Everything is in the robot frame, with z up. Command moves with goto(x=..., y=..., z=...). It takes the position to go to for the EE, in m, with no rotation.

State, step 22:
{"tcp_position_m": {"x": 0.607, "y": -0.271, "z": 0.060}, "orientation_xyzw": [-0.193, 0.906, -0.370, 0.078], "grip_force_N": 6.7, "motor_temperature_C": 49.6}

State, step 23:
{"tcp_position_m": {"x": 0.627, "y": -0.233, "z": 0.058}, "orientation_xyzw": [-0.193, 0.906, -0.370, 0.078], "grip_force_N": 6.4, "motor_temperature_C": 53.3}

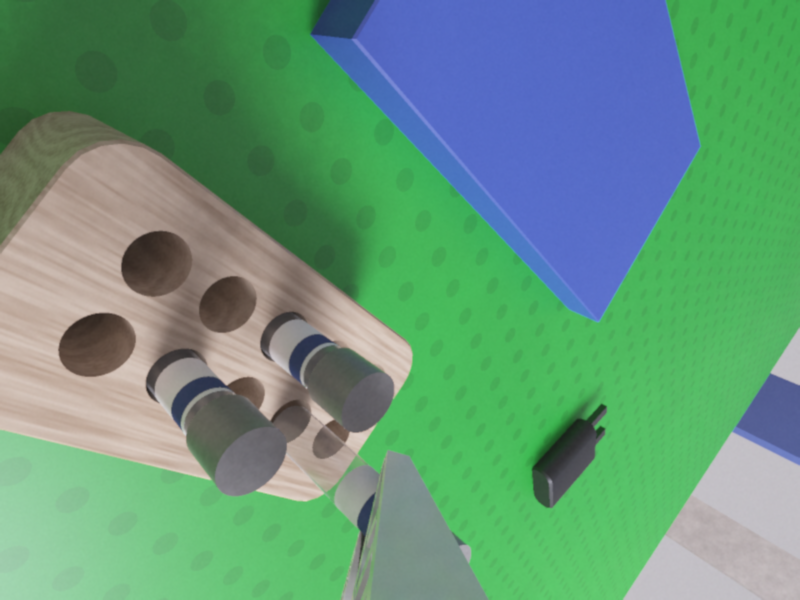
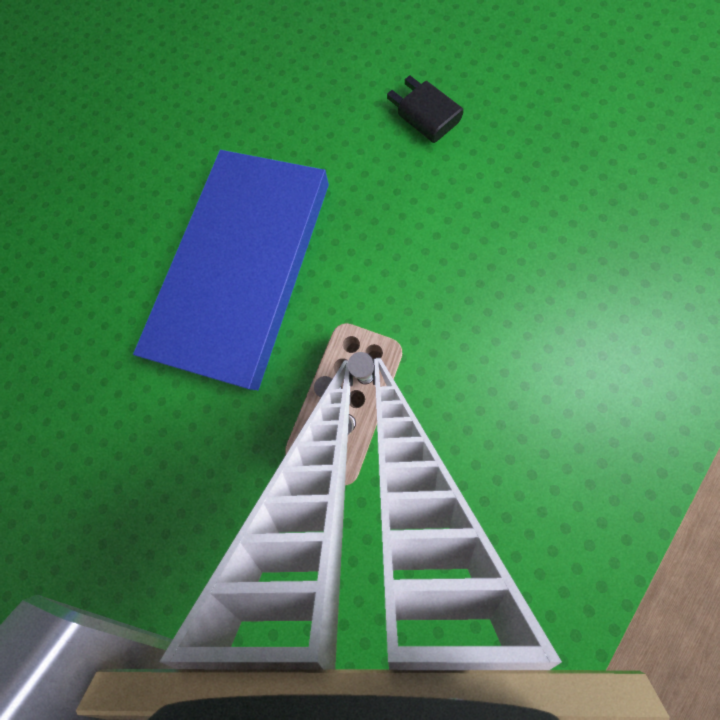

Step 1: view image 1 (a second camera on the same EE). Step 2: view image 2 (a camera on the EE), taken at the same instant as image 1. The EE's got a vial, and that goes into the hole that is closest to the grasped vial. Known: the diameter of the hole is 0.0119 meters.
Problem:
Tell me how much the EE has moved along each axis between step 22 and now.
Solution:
{"x": 0.020, "y": 0.038, "z": -0.002}

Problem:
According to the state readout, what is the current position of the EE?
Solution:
{"x": 0.627, "y": -0.233, "z": 0.058}
